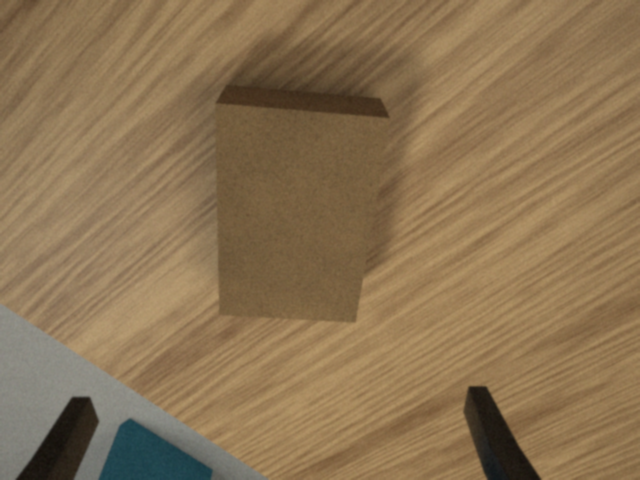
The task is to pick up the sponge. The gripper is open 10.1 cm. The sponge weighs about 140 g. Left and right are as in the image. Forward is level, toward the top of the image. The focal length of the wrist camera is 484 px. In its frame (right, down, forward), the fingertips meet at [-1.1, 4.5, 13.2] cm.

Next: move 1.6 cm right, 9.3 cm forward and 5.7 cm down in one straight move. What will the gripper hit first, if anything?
Nothing

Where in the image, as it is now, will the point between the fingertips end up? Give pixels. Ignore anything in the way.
[335, 4]

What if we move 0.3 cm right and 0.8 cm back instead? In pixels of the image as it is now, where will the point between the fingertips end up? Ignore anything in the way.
[293, 423]

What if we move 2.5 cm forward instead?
[276, 335]
